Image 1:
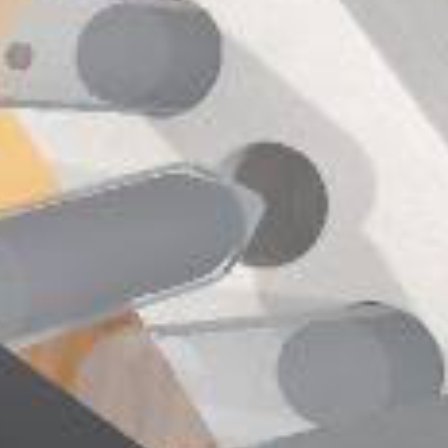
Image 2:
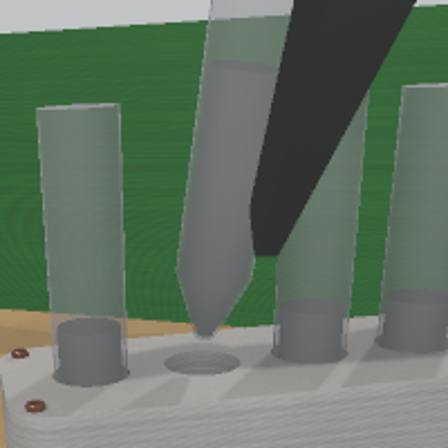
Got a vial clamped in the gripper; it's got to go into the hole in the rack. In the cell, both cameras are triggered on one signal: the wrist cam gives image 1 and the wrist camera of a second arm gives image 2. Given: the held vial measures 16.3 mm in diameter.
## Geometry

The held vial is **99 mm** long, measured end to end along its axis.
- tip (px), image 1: (249, 206)
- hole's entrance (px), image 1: (262, 205)
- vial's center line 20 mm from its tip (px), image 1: (160, 232)
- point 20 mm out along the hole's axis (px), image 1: (184, 206)
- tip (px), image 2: (203, 337)
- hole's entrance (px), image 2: (201, 362)
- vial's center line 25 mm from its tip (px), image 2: (221, 226)
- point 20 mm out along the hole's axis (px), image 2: (202, 273)
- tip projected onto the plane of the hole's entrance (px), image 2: (203, 361)
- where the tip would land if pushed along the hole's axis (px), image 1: (270, 205)
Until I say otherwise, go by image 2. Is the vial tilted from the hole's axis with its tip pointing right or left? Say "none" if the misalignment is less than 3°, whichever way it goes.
left
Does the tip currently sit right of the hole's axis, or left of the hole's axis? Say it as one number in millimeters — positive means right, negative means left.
0
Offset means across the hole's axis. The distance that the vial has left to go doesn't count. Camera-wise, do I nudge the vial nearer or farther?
nearer
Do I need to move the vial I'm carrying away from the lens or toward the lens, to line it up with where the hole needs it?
I need to move it toward the lens.
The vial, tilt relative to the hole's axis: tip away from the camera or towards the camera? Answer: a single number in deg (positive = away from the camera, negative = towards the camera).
7
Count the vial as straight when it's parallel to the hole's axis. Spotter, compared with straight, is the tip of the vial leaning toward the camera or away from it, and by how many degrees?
Away from the camera, 7°
